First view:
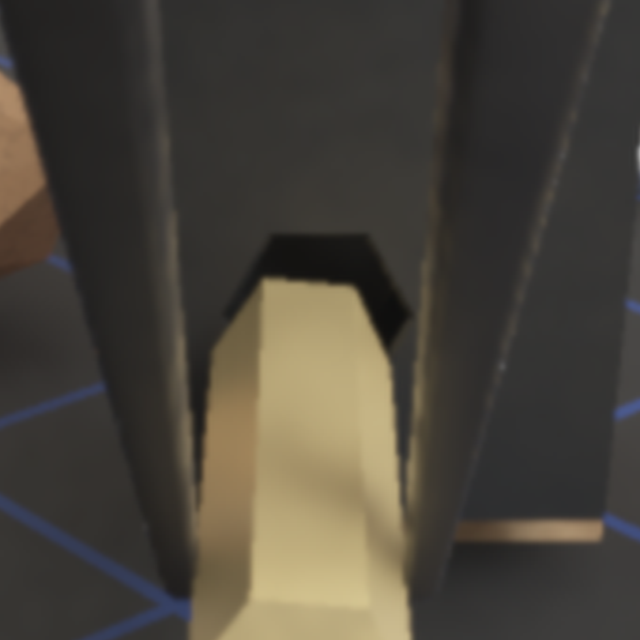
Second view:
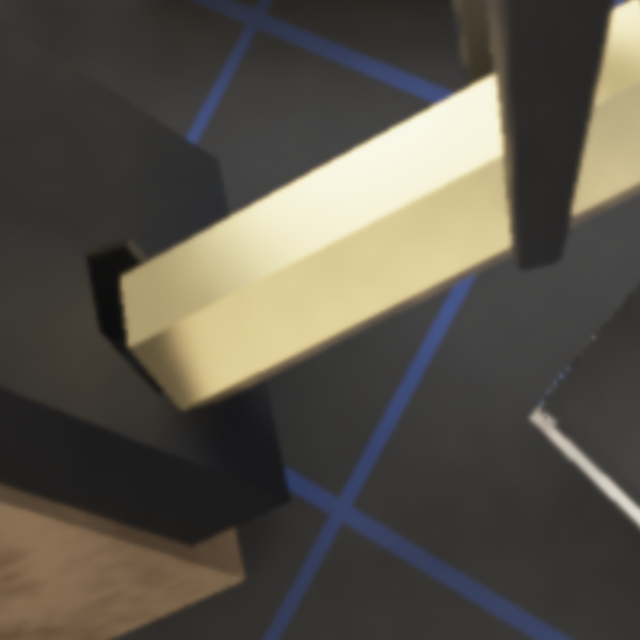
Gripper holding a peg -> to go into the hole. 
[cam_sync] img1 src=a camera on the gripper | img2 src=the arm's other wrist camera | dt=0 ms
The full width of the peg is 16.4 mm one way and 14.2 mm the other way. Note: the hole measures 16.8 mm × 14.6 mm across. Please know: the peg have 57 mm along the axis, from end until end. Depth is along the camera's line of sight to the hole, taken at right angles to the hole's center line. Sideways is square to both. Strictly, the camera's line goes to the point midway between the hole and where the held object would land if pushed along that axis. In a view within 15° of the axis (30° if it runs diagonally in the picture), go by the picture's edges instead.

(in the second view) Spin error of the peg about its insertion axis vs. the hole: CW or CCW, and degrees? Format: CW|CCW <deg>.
CW 5.2
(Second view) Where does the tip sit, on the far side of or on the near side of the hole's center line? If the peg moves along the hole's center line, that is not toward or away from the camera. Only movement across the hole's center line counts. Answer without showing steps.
Far side
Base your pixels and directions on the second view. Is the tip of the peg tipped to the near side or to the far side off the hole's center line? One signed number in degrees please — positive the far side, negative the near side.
-0.2
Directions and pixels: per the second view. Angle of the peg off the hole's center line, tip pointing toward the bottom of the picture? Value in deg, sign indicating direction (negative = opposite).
0.0
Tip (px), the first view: [301, 358]
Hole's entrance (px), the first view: [318, 318]
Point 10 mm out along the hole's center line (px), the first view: [318, 364]
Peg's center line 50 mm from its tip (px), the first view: [300, 637]
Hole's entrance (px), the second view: [144, 316]
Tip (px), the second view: [171, 340]
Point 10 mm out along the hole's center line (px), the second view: [225, 273]
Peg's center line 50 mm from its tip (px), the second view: [609, 114]
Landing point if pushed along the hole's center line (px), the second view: [170, 340]
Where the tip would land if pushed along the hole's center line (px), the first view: [301, 357]
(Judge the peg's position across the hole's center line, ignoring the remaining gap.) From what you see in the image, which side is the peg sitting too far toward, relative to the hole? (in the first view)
The left
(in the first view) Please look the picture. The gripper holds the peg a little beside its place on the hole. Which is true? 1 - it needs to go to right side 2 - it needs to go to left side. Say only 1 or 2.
1
